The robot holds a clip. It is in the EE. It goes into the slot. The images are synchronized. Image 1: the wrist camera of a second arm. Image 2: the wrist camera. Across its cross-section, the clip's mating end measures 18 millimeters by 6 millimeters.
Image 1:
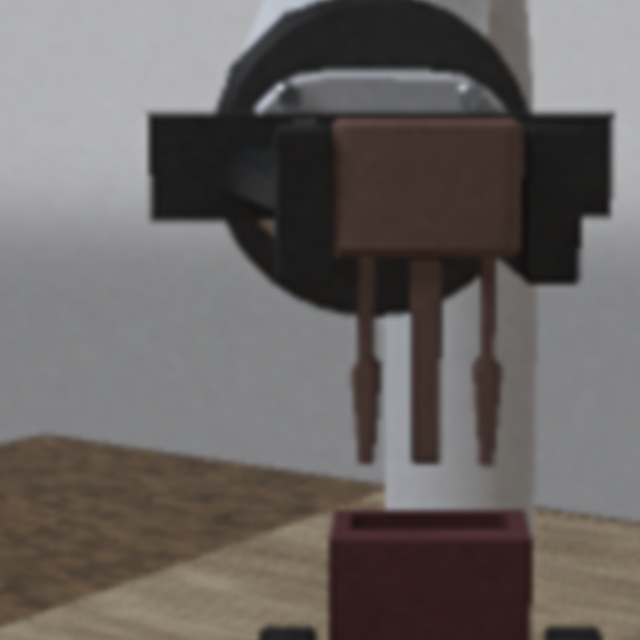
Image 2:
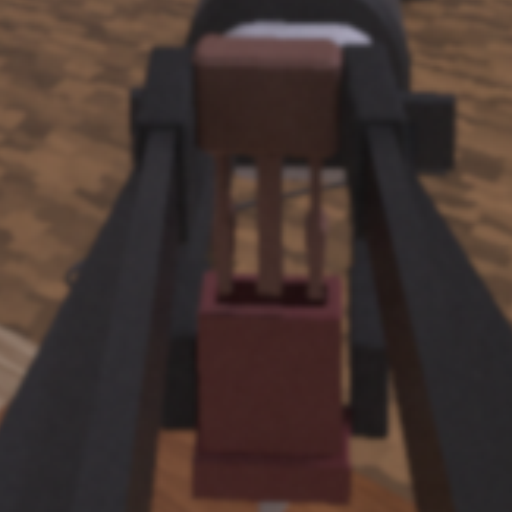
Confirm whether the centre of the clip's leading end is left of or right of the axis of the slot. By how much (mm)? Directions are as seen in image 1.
0 mm

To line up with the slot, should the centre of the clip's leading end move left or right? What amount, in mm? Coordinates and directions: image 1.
0 mm

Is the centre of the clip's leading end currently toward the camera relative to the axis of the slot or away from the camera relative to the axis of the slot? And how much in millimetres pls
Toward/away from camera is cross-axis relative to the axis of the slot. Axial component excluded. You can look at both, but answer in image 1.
Away, 6 mm

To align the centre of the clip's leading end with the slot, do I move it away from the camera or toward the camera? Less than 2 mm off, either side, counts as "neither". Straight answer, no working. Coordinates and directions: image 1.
Toward

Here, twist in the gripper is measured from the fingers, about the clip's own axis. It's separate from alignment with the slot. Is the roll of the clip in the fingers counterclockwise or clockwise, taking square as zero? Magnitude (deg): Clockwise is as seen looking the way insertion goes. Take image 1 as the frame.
Clockwise, 6.2°
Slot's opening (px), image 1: (429,521)
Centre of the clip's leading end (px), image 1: (426,460)
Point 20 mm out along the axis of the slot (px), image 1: (430,356)
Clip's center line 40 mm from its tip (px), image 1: (427,128)
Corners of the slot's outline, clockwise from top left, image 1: (351,513), (507,513), (511,530), (348,530)
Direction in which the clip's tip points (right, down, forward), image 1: [0.00, 0.99, 0.14]
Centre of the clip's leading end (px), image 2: (271,283)
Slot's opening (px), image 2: (271,293)
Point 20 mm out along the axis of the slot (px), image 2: (269,184)
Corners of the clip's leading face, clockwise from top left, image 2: (222,269), (322,274), (321,298), (218,293)
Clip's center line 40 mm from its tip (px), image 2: (267,53)
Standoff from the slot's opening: 6 mm
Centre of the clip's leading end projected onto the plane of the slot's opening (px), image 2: (271,316)
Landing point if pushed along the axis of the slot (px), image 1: (426,507)
